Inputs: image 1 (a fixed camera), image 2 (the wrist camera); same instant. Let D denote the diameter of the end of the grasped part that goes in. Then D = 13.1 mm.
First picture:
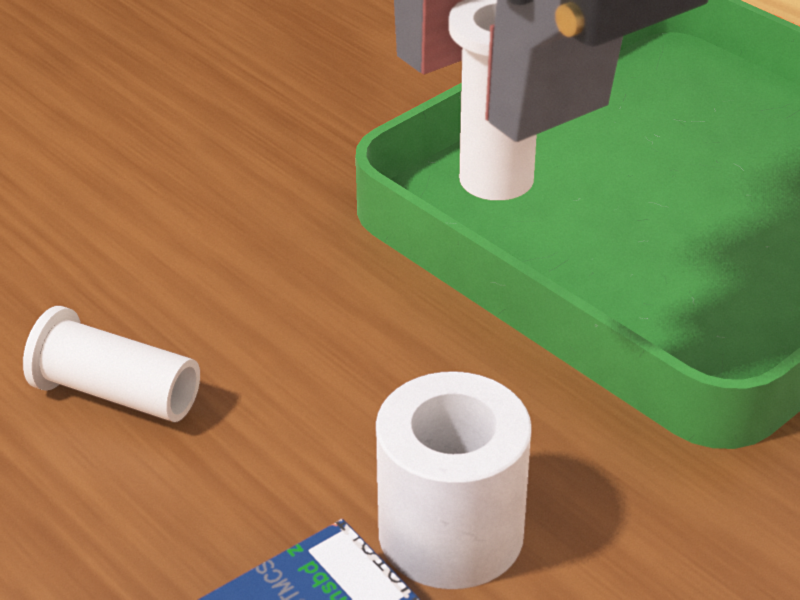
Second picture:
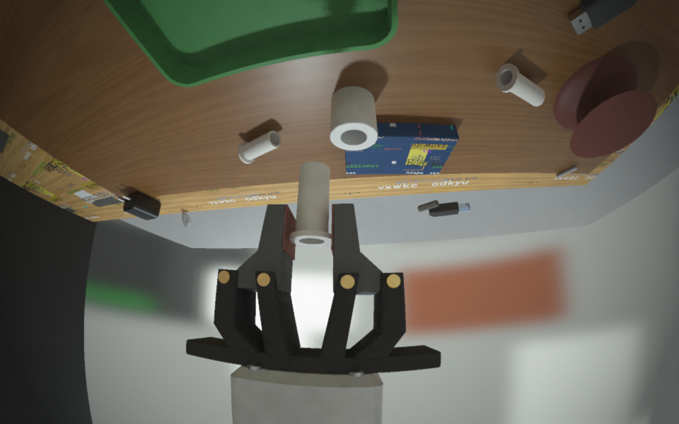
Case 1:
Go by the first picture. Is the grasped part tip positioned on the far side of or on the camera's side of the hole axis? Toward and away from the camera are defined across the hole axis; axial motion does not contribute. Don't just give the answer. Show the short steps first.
The first picture: tip at (496, 178), hole at (453, 423)
The second picture: tip at (314, 169), hole at (353, 137)
Let g be the gap along the axis, d the offset away from the first picture's camera, and s the offset to the right in the first picture
s ≈ 6.1 mm
In the first picture it looks 43.4 mm out along the axis: 0.71 g + 0.71 d - 0.01 s = 43.4
In the second picture it looks 13.0 mm out along the axis: 0.8 g - 0.39 d - 0.45 s = 13.0
Solving: g = 33.3 mm, d = 27.9 mm
=> Far side
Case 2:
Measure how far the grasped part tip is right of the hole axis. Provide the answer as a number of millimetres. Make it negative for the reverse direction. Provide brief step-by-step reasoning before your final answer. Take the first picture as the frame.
Tip at (496, 178), hole at (453, 423)
Gap along the axis ≈ 33.3 mm
Pushed straight in, it lands at (490, 319)
Its miss has a component of 33.1 px right
Scale that way ≈ 5.44 px/mm
Offset = 33.1 / 5.44 = 6.1 mm
=> 6.1
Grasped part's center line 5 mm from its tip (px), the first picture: (497, 154)
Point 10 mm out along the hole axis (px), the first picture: (454, 382)
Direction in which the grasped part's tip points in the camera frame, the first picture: [0.01, 0.76, 0.65]
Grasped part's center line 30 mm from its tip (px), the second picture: (311, 236)
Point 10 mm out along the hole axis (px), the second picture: (354, 152)
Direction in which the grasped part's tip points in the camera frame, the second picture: [0.01, -0.94, 0.35]
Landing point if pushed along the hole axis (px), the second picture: (318, 112)
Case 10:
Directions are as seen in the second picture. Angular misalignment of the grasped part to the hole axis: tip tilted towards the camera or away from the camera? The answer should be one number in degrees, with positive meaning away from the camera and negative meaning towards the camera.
0
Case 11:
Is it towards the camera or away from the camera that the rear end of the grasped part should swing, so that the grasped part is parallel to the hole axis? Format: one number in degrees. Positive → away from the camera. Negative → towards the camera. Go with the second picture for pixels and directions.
0
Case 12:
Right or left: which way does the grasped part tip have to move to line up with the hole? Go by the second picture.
Right
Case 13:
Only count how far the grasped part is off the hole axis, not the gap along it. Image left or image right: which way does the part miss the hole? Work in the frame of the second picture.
Image left
